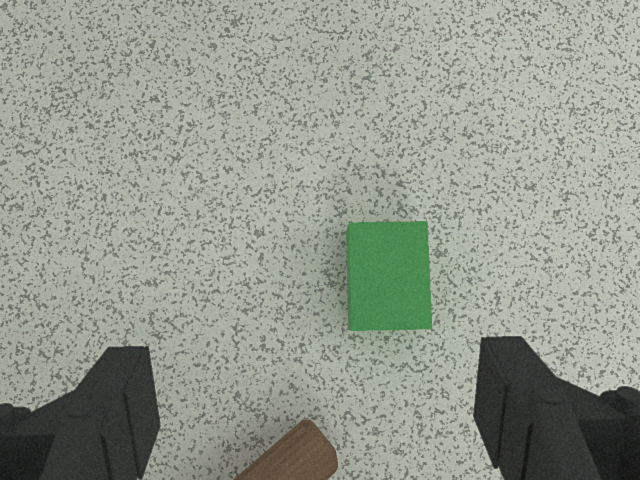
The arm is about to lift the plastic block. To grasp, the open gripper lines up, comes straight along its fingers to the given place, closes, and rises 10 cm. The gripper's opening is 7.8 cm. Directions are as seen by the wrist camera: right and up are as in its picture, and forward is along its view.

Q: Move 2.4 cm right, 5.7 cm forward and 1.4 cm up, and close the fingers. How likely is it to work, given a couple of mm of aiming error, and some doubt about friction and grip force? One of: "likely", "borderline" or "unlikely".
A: borderline

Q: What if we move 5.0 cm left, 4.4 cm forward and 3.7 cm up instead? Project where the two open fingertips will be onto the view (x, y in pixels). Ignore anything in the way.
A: (35, 234) and (282, 228)
